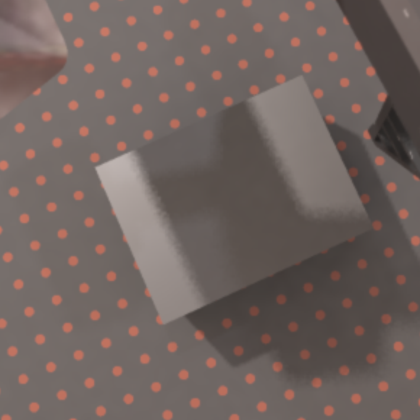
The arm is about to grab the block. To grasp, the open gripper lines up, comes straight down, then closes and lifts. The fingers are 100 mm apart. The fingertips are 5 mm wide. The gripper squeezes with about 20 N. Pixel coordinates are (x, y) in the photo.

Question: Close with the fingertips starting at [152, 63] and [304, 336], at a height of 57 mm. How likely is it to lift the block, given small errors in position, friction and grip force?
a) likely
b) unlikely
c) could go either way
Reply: b
